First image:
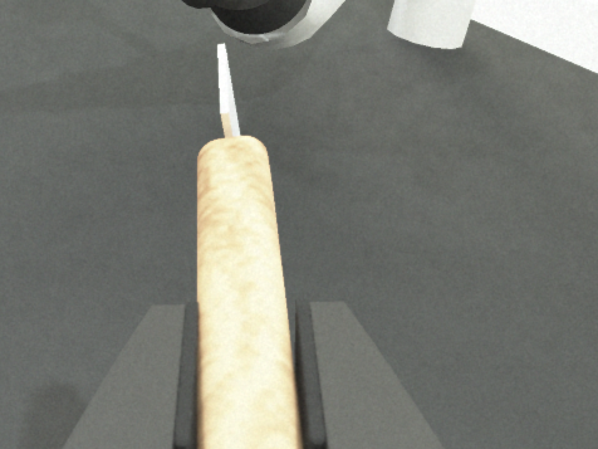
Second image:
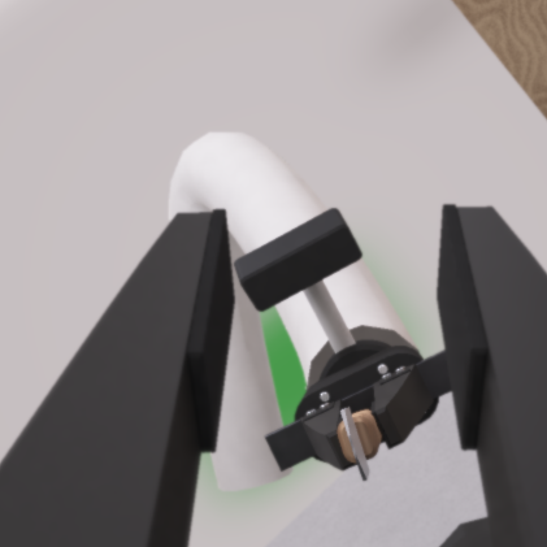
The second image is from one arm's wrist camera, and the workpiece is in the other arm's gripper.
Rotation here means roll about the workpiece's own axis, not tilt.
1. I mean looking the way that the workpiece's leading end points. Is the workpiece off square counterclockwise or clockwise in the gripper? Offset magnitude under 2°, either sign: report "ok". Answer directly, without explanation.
Counterclockwise
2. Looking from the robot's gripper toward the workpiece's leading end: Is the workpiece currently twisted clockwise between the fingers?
No
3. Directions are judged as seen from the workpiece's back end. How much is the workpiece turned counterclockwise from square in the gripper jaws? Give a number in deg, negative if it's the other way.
+8
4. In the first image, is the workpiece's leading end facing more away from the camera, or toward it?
Away
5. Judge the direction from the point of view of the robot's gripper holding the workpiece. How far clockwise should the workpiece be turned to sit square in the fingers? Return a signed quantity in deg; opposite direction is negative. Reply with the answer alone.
+8
